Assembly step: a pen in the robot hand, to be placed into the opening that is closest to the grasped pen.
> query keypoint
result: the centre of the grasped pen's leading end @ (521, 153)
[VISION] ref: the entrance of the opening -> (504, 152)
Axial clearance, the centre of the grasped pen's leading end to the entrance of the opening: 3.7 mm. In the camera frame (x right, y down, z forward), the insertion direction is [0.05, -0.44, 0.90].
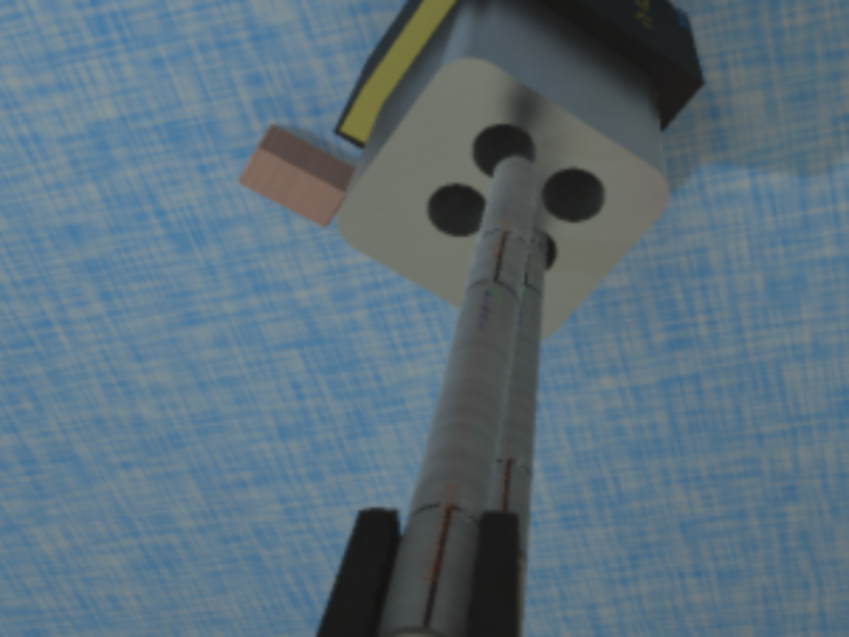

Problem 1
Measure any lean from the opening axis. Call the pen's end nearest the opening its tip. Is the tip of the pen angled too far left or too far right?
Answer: Too far right
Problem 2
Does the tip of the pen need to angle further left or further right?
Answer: Further left
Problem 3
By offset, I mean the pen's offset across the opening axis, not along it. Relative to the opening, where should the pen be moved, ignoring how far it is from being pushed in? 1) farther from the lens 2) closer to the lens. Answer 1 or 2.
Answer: 1
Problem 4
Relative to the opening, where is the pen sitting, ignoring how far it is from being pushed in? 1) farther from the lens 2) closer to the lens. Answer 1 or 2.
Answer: 2
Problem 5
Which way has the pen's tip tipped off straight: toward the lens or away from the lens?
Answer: Away from the lens, by 6°.
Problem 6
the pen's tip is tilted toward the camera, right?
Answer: no
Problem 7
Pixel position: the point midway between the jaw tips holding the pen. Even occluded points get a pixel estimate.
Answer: (441, 532)
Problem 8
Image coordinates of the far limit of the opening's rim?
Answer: (500, 179)
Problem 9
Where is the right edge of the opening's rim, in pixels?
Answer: (536, 156)
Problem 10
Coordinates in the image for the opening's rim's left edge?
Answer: (471, 148)
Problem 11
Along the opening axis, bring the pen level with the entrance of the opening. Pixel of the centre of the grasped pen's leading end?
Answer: (522, 145)
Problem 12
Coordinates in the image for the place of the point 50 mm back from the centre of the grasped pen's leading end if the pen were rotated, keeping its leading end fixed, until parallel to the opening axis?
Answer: (503, 301)
